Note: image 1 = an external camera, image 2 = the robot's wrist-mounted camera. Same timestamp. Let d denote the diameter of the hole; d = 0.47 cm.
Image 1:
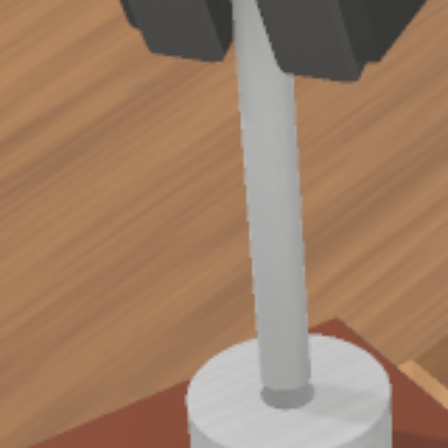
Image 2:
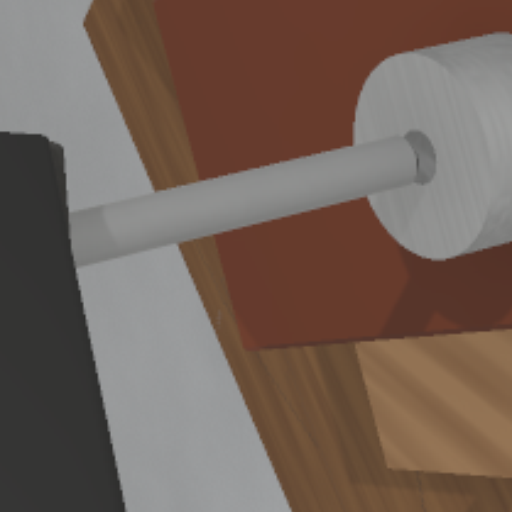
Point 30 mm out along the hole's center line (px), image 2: (91, 236)
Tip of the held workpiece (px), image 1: (286, 382)
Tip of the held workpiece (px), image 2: (407, 159)
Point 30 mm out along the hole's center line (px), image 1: (266, 84)
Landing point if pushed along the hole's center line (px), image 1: (286, 392)
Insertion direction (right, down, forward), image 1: [0.09, 0.74, 0.66]
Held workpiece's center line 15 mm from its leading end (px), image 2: (249, 197)
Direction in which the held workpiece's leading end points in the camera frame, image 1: [0.09, 0.74, 0.66]
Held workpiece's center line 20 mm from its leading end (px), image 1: (272, 182)
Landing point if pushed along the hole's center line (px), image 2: (418, 156)
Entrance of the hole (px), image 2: (418, 157)
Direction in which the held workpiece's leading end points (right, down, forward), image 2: [0.93, -0.23, 0.27]
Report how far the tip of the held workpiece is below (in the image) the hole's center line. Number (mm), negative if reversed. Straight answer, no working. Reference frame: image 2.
-0.1
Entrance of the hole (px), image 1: (287, 393)
